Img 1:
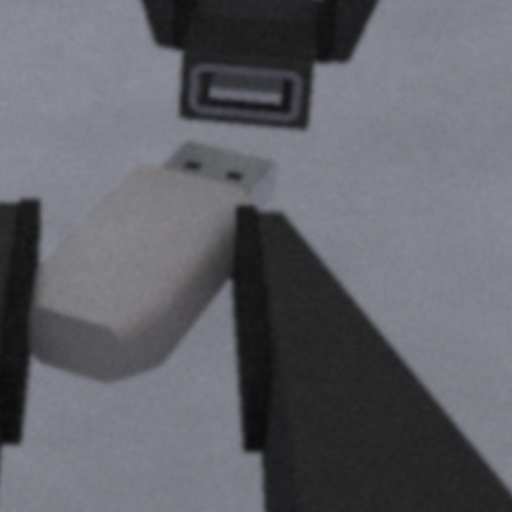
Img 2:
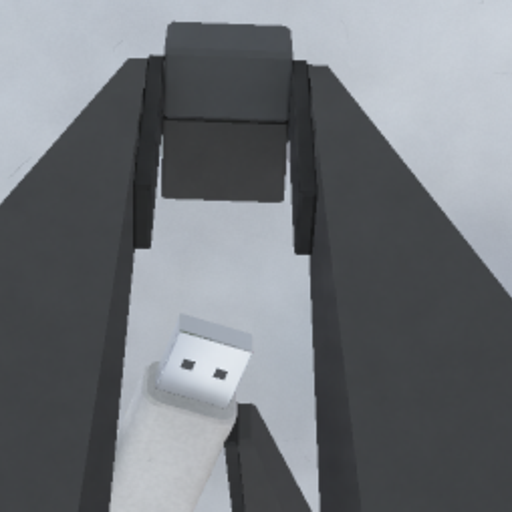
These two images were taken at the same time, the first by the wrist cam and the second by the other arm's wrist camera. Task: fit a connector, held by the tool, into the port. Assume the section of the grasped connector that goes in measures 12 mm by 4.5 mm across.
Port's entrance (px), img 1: [245, 92]
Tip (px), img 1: [230, 166]
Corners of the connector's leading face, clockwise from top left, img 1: [186, 138], [278, 161], [275, 194], [184, 170]
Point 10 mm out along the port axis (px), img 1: [239, 126]
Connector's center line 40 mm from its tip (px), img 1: [81, 337]
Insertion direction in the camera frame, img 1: [0.13, -0.47, 0.87]
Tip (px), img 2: [216, 331]
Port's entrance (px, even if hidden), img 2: [222, 184]
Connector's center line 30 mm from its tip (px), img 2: [155, 472]
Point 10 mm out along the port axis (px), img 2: [220, 241]
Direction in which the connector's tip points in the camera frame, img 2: [0.33, -0.86, -0.39]
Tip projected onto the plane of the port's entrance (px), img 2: [222, 191]
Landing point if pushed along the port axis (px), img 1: [246, 78]
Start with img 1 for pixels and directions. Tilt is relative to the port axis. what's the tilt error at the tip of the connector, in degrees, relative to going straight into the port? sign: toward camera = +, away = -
+3°
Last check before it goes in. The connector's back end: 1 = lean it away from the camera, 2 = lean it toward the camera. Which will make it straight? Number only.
2
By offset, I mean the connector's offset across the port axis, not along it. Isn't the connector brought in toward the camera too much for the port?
Yes
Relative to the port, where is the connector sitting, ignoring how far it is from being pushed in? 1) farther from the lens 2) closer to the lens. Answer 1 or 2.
2
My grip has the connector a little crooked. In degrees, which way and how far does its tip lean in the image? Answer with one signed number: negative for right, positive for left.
-17°
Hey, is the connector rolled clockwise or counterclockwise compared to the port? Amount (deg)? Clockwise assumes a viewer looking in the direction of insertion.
0 degrees
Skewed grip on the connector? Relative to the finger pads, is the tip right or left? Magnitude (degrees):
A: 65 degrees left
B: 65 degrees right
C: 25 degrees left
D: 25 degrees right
D
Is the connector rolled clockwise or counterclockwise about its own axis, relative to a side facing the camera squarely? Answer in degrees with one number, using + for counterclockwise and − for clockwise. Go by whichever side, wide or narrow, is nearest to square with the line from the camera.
+32
